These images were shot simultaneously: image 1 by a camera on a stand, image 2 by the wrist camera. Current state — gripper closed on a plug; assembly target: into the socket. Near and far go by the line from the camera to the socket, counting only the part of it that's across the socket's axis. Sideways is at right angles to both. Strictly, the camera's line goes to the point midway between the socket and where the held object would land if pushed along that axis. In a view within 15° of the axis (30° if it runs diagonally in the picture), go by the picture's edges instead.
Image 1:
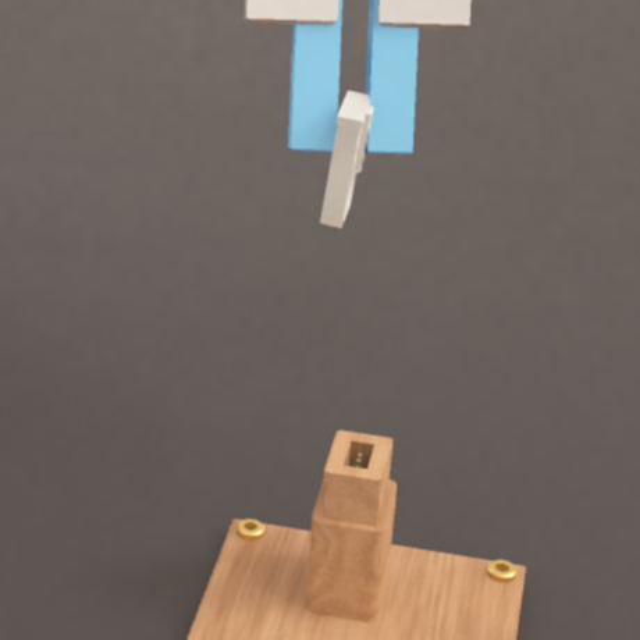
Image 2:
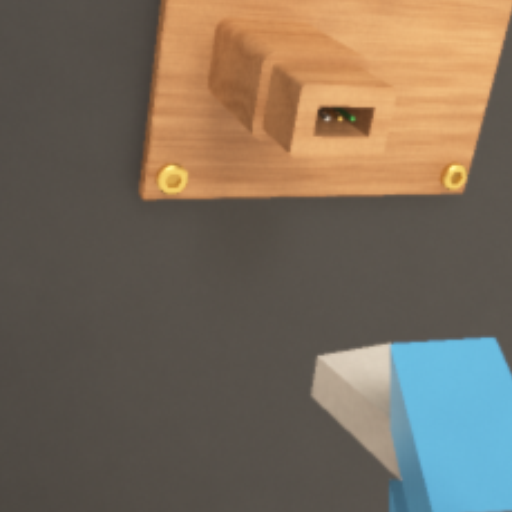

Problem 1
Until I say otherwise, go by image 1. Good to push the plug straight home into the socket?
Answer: Not yet. Swing the plug's tail end 5 degrees to the left and 8 degrees away from the viewer, pivoting on its tip. Shift the plug 10 mm to the right and 24 mm toward the viewer. Then push it straight in.
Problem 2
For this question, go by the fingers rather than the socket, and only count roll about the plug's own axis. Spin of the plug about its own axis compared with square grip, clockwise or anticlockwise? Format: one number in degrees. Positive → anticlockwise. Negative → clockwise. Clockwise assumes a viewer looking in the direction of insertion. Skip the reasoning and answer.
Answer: -15
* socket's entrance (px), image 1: (359, 454)
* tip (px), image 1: (335, 214)
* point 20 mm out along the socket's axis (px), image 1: (365, 379)
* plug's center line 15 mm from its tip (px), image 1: (345, 159)
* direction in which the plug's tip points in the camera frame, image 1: [-0.09, 0.80, 0.59]
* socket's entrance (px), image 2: (344, 122)
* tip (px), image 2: (349, 367)
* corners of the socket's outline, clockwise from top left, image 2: (318, 105), (375, 107), (368, 137), (312, 136)
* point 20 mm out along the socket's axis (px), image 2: (404, 167)
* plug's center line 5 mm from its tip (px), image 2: (376, 389)
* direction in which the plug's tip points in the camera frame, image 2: [-0.49, -0.27, 0.83]
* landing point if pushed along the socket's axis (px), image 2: (213, 190)
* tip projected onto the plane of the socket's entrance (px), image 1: (321, 399)
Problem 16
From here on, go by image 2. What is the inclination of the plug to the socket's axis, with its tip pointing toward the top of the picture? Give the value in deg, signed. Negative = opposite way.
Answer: -9
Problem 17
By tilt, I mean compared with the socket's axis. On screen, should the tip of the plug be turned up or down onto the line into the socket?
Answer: up
